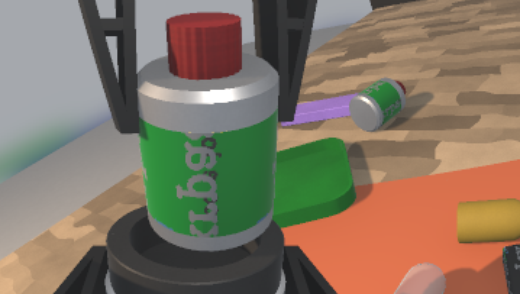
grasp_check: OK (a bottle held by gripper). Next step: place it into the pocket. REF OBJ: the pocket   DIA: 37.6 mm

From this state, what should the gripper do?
Tilt the bottle's rear end 2° to the right and 11° further from the camera, pivoting on its leading end. Move the bottle 4 mm to the left and 3 mm nearer to the camera. Then slide it straight in.
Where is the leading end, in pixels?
(210, 215)
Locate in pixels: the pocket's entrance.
(195, 233)
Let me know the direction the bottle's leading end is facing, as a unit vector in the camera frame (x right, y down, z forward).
[0.04, 0.91, 0.41]
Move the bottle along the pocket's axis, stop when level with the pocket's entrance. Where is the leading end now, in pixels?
(210, 228)
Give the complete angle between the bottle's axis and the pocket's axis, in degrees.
12
